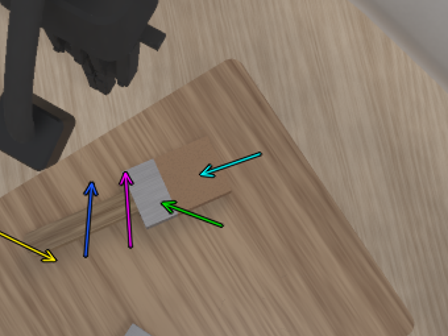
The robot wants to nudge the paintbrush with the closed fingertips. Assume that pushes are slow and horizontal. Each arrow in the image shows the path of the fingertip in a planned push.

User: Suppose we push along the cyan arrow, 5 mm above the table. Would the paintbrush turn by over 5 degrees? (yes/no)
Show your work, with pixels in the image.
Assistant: The push goes from (259, 154) to (201, 174).
In the image, it goes mostly left.
The center of mass is at (141, 198).
The push's line passes through the center of mass.
Pushing left, through the center of mass, slides it with almost no turn.
Answer: no
